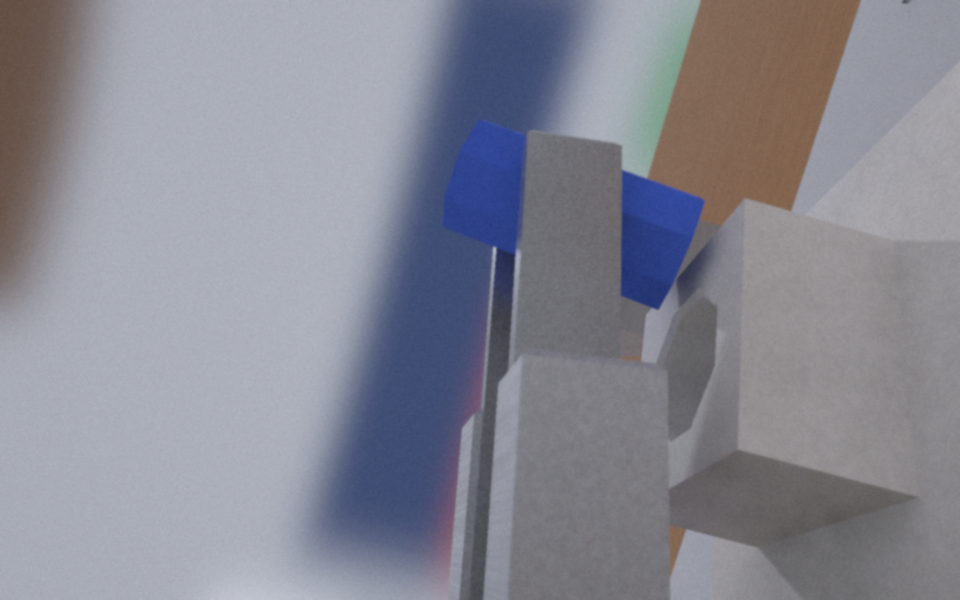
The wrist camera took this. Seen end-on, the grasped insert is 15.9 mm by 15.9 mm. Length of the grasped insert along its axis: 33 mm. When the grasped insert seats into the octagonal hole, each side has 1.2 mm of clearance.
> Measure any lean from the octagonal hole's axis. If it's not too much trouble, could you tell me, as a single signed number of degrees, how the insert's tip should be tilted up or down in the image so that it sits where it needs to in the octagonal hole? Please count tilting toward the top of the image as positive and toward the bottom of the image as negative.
+6°
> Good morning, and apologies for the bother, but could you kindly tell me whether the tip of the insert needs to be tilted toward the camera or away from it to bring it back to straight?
Away
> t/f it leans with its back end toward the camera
false
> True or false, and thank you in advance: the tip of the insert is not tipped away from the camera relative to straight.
True
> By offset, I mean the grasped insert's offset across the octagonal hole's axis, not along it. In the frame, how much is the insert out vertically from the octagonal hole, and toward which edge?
15 mm, toward the top edge
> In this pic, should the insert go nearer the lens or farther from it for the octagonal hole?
Nearer
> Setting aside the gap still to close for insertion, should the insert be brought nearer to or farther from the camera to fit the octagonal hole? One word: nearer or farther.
nearer
